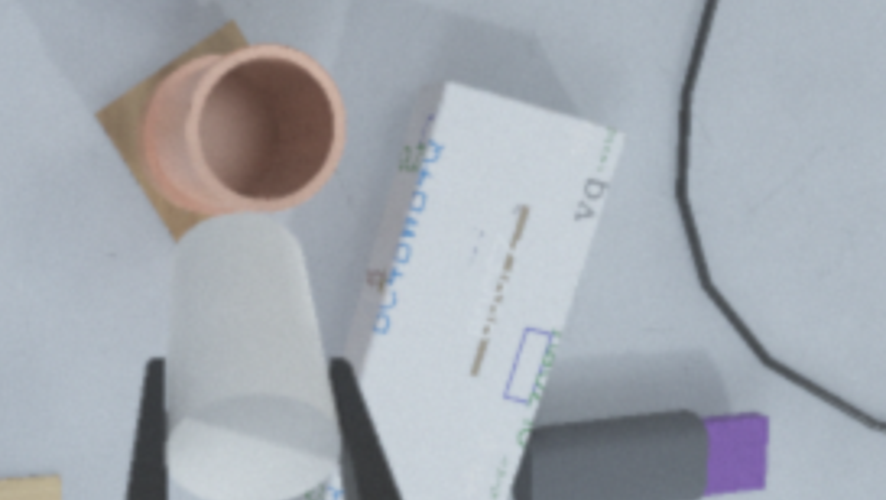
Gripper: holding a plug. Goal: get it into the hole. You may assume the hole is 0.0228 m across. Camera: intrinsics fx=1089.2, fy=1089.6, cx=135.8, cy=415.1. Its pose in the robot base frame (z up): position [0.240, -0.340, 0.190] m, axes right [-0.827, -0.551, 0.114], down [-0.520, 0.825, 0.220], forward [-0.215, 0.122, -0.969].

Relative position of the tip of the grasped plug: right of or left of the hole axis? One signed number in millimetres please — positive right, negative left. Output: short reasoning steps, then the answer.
Tip at (235, 266), hole at (267, 129)
Gap along the axis ≈ 12.6 mm
Pushed straight in, it lands at (220, 260)
Its miss has a component of 43.8 px left
Scale that way ≈ 5.95 px/mm
Offset = 43.8 / 5.95 = 7.4 mm
Answer: -7.4

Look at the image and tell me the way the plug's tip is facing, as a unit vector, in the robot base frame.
[0.25, -0.54, -0.81]

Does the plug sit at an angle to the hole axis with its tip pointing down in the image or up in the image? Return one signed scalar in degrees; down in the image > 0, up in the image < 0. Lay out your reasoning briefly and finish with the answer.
Tip at (235, 266)
30 mm back along its center line: (249, 409)
If it were straight, that would be at (282, 286)
The difference has a component of 129.5 px down in the image
At about 7.42 px/mm, that's 129.5 / 7.42 = 17.5 mm
Its tail end leans asin(17.5 / 30) = 36° that way, so its tip points up in the image
Answer: -36

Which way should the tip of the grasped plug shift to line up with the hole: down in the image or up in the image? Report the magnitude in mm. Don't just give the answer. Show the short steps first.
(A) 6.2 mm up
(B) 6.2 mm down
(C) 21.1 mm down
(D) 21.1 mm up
Tip at (235, 266), hole at (267, 129)
Gap along the axis ≈ 12.6 mm
Pushed straight in, it lands at (220, 260)
Its miss has a component of 130.4 px down in the image
Scale that way ≈ 6.18 px/mm
Offset = 130.4 / 6.18 = 21.1 mm
Answer: D

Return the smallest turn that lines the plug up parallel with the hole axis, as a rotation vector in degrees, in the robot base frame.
[33, 15, 0]

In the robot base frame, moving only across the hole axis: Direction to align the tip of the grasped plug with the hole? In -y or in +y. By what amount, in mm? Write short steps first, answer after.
Move right ≈ 7.4 mm, along [-0.83, -0.55, 0.00]
Move down in the image ≈ -21.1 mm, along [-0.55, 0.83, 0.00]
y: 7.4 × -0.55 + -21.1 × 0.83 = -21.6 mm
Answer: -y, 21.6 mm
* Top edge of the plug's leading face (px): (240, 213)
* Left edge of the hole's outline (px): (198, 129)
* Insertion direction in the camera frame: [-0.11, -0.22, 0.97]
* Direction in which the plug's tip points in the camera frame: [0.00, -0.75, 0.66]
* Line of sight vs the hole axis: 13 degrees
